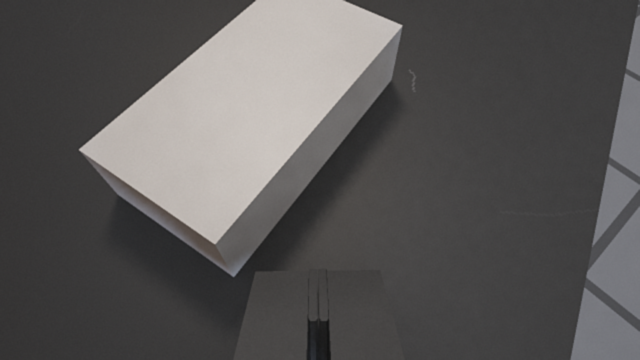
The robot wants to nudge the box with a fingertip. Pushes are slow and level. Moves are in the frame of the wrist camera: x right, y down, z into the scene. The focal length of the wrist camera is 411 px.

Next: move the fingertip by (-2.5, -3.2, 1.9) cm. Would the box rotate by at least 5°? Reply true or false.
true
